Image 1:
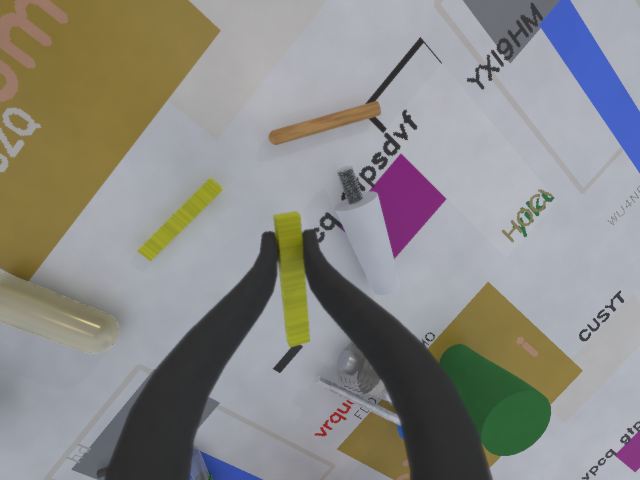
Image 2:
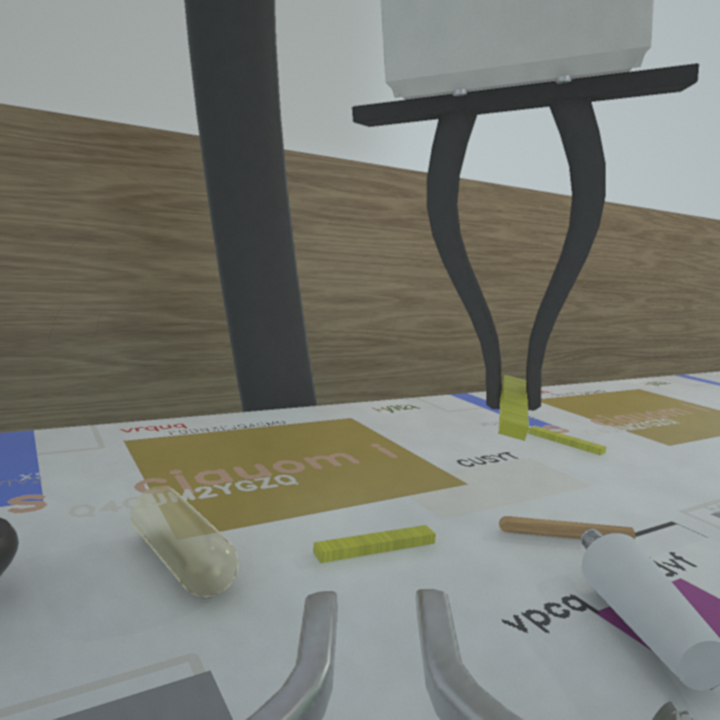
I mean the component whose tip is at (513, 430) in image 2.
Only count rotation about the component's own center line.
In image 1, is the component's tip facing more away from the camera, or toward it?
Away
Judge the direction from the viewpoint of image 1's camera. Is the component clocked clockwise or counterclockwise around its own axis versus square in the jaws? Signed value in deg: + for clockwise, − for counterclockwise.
-15
